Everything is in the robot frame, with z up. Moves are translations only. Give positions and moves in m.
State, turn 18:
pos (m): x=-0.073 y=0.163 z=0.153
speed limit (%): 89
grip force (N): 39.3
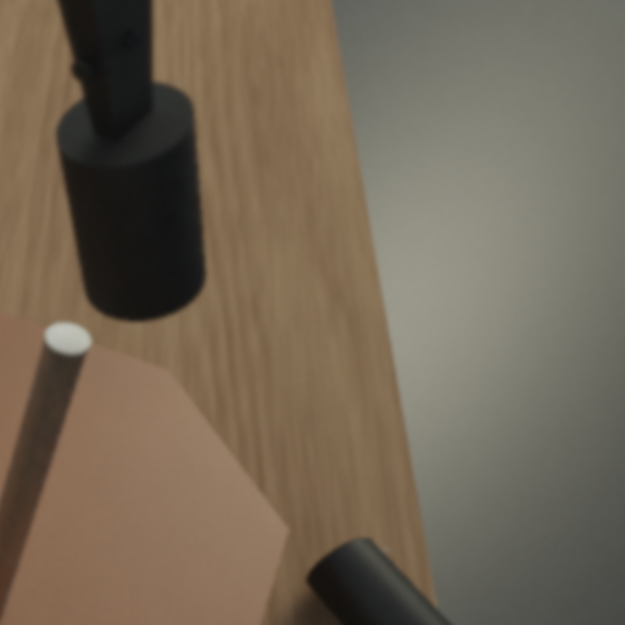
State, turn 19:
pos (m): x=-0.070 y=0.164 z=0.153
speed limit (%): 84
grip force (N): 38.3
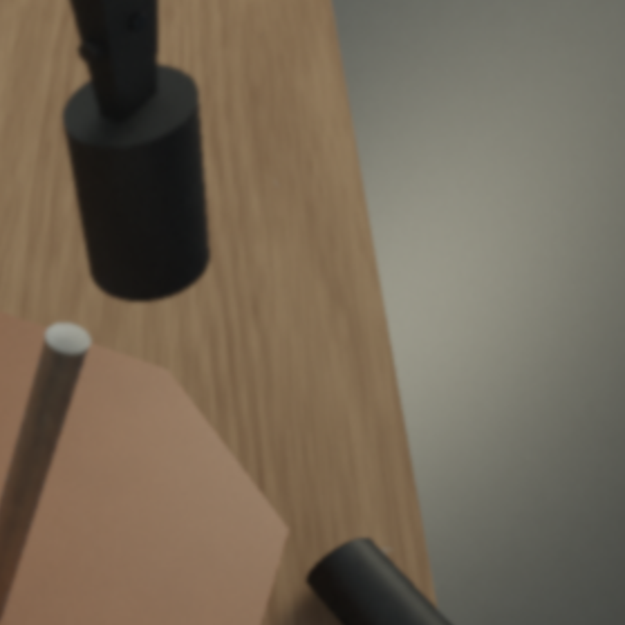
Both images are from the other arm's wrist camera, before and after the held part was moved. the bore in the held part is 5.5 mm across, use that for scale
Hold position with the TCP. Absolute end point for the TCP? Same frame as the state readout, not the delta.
x=-0.070 y=0.164 z=0.153

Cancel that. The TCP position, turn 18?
x=-0.073 y=0.163 z=0.153

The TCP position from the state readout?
x=-0.070 y=0.164 z=0.153
